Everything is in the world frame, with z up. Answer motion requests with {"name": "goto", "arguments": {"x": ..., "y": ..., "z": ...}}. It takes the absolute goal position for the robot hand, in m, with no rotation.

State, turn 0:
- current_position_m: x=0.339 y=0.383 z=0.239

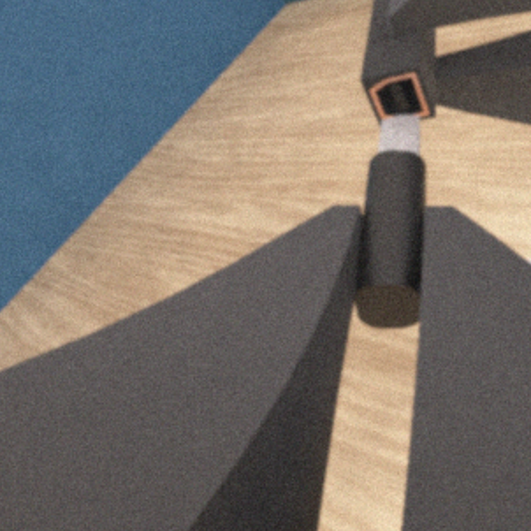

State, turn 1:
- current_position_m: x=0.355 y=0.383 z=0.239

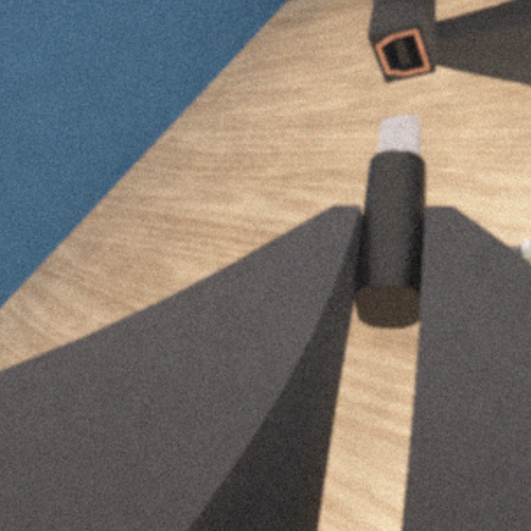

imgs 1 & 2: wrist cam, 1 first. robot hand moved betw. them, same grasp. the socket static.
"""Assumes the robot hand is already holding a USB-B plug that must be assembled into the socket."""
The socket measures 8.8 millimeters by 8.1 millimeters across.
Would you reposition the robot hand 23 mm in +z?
{"name": "goto", "arguments": {"x": 0.355, "y": 0.383, "z": 0.262}}
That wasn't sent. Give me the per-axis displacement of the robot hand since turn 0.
x=0.016 y=0.000 z=0.000
